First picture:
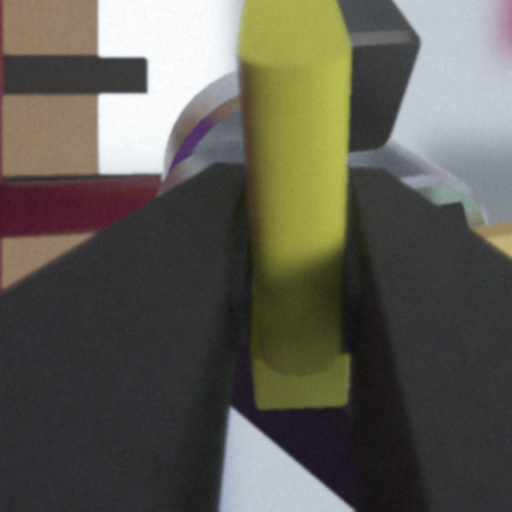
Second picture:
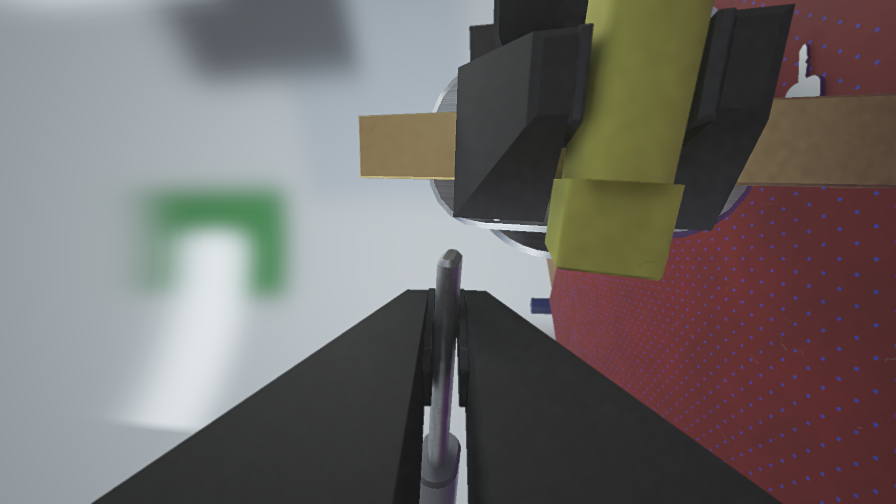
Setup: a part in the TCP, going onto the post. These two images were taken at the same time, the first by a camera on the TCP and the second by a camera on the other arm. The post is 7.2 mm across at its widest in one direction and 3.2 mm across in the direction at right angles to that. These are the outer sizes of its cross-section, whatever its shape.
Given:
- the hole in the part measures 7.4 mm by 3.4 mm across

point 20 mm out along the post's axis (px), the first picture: [485, 266]
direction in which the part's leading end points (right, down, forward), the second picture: [-0.06, 0.97, 0.24]
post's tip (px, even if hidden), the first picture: [460, 399]
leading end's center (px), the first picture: [299, 349]
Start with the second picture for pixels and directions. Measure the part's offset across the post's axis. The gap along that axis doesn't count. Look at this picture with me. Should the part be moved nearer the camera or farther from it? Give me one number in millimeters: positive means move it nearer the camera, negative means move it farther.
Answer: -4.7 mm
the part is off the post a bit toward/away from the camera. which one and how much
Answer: toward, 4.7 mm
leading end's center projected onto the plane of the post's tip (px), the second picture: [586, 283]
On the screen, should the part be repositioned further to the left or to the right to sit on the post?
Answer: It should be repositioned further to the left.
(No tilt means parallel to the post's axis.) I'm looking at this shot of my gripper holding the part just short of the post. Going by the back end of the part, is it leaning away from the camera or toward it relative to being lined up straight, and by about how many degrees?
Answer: Away from the camera, 4°
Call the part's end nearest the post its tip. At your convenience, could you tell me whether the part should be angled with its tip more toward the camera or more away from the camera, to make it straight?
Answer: Away
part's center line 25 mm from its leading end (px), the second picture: [635, 17]
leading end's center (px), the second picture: [591, 259]
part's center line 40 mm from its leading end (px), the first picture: [291, 32]
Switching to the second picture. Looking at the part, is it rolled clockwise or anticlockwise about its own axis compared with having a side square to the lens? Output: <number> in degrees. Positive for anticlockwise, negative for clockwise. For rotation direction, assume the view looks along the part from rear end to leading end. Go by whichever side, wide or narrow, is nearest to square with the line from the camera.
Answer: 14
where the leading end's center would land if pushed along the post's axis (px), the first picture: [299, 367]
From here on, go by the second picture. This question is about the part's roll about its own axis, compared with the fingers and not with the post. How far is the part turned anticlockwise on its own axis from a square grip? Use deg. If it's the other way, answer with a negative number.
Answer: 4
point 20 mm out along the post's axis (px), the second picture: [459, 107]
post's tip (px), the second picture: [450, 254]
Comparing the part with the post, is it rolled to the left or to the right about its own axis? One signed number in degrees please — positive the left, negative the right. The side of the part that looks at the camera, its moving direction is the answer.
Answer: 2
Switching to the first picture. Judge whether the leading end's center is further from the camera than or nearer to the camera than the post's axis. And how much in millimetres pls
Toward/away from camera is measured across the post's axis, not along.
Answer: further, 0.6 mm
